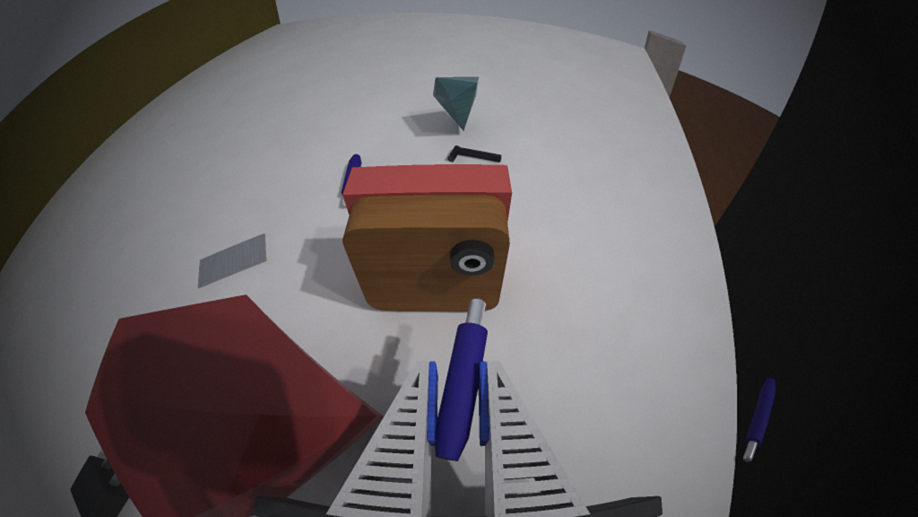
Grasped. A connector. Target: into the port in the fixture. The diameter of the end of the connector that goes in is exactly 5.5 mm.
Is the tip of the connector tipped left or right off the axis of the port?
right
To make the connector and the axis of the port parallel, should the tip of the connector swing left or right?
left
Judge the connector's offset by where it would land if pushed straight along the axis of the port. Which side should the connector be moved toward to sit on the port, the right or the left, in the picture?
left
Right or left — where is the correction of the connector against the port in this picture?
Left
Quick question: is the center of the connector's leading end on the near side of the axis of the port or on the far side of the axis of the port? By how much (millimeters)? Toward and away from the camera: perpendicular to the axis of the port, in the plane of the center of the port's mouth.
near side, 4 mm
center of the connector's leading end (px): [478, 301]
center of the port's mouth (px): [472, 263]
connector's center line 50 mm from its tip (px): [448, 450]
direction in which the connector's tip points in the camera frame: [0.19, -0.78, 0.59]
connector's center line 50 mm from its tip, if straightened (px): [482, 453]
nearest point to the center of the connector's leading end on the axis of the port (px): [473, 307]
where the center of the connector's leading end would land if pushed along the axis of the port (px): [476, 256]
